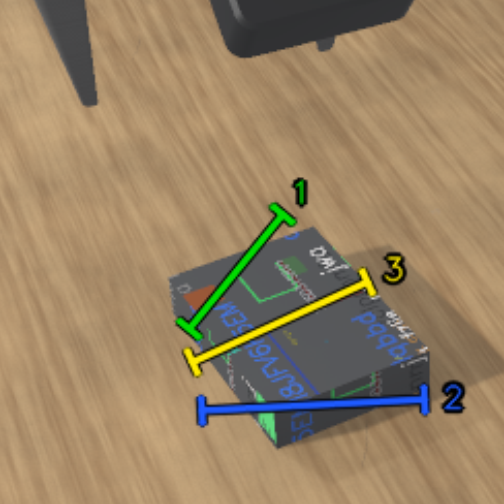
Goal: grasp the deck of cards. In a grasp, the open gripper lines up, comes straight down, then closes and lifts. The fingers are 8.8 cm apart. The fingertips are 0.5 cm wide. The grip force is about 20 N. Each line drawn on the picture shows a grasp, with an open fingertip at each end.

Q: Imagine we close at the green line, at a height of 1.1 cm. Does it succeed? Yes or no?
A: No
